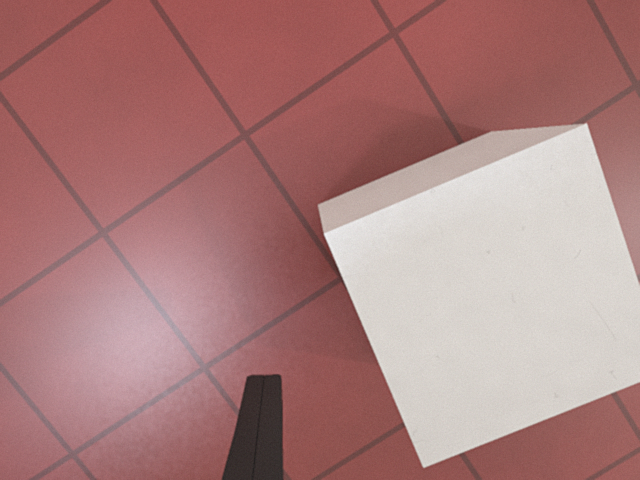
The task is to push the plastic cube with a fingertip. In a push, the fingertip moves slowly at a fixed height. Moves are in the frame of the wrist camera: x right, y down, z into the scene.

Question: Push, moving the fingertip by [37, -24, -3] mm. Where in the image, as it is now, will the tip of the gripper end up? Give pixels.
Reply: [429, 280]

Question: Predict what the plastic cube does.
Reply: It slides, and turns clockwise by about 15° (seen from above).

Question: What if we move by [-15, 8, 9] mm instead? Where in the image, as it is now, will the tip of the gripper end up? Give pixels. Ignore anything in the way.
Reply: [207, 406]

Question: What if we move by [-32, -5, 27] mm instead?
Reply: [160, 340]

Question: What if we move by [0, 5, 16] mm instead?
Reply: [271, 388]

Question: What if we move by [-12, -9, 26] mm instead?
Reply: [232, 326]
